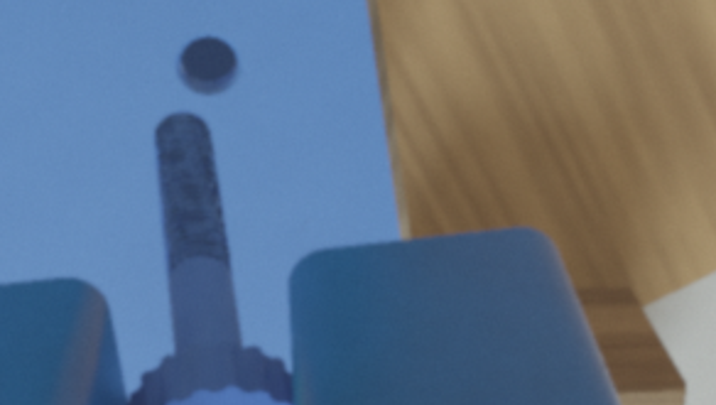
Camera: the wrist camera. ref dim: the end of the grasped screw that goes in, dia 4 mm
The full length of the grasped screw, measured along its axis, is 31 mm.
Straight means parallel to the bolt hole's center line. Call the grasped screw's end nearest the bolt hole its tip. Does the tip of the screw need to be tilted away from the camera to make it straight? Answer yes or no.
yes

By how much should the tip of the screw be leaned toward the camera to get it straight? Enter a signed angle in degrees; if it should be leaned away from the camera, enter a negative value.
-6.0°

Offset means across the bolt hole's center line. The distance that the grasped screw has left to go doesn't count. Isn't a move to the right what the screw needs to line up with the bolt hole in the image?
Yes

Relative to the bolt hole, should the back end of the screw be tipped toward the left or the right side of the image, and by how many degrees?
Toward the left side, 3.1 degrees
